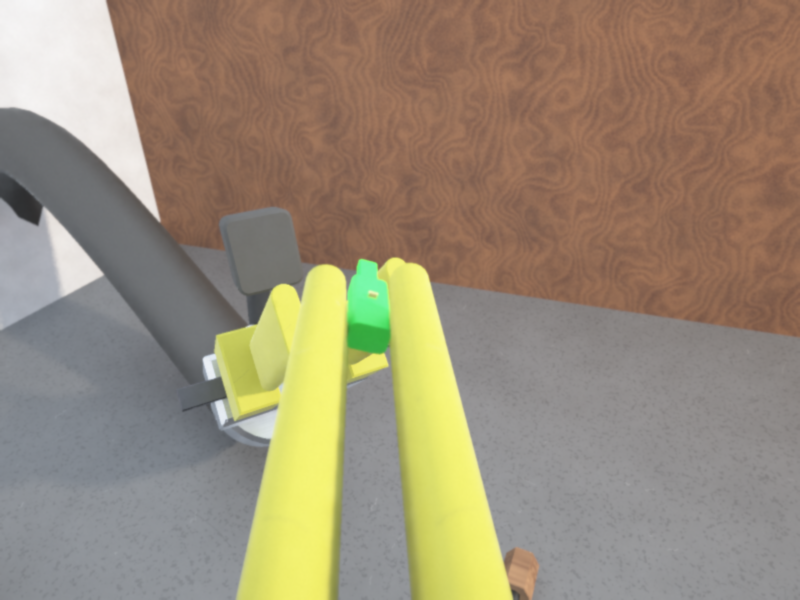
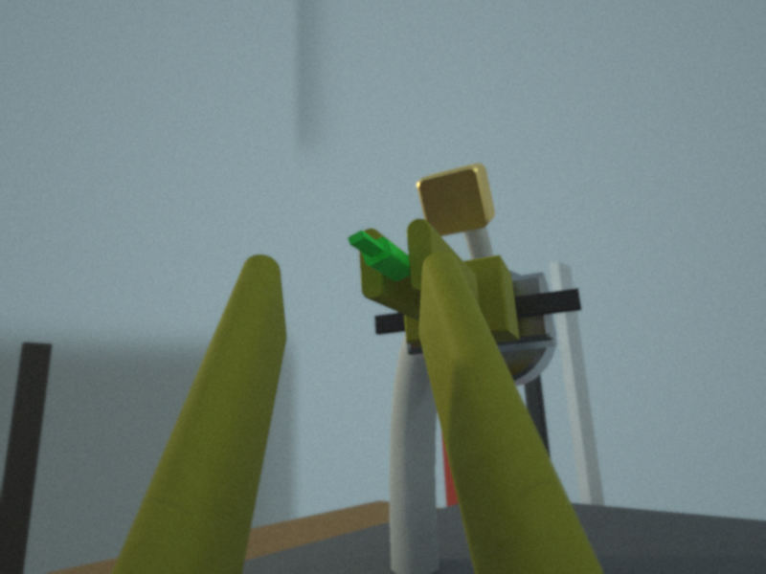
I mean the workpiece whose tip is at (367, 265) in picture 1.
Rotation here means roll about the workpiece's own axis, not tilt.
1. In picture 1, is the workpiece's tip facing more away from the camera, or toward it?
Away

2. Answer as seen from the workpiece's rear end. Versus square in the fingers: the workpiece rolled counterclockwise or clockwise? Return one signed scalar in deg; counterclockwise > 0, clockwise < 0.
-17
